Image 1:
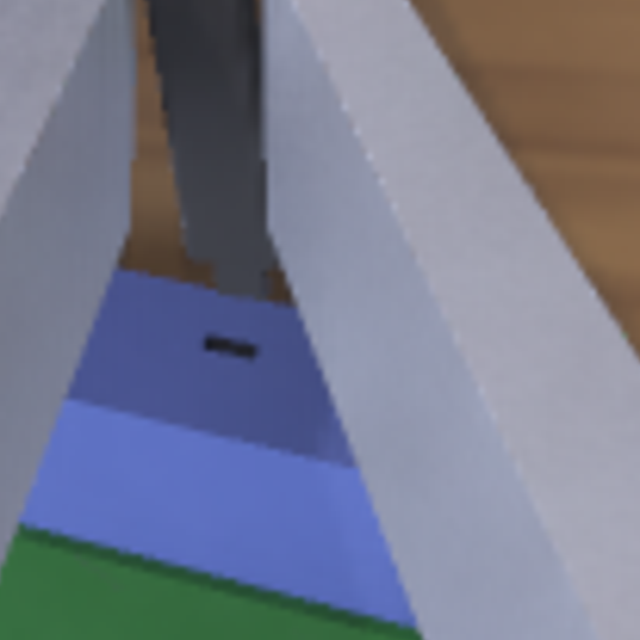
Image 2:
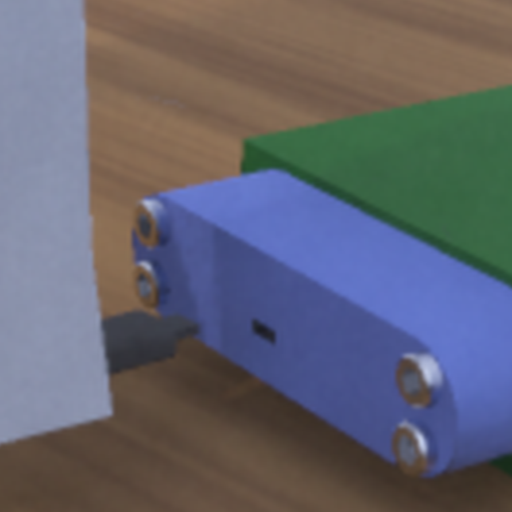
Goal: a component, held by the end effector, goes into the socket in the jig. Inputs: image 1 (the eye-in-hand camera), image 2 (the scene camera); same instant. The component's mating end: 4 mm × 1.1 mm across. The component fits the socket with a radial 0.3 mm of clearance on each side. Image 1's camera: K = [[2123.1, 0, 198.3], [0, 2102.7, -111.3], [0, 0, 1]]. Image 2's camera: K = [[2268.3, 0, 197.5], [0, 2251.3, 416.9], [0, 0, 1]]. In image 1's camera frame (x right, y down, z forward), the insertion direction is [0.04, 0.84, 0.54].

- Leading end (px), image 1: [244, 293]
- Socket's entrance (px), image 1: [230, 347]
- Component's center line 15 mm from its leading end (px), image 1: [221, 142]
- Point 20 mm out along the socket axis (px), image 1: [222, 155]
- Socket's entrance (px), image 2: [263, 331]
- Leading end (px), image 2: [189, 323]
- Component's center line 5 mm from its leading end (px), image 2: [151, 333]
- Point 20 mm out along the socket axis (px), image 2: [105, 371]
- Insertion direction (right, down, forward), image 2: [0.84, -0.23, 0.50]
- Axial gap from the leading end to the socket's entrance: 8.3 mm
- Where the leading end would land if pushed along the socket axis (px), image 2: [253, 307]
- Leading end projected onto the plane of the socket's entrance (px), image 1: [247, 370]
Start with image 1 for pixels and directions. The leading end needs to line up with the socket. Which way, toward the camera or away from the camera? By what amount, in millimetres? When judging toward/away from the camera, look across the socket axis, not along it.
Away, 2.6 mm
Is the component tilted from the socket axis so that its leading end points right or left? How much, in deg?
Right, 5°
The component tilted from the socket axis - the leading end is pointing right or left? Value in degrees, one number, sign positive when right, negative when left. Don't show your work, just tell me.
+5
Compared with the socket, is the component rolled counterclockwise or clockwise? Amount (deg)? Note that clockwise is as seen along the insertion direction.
Hard to tell from this view: somewhere between 25° clockwise and 5° counterclockwise. A closer look or another angle would help.
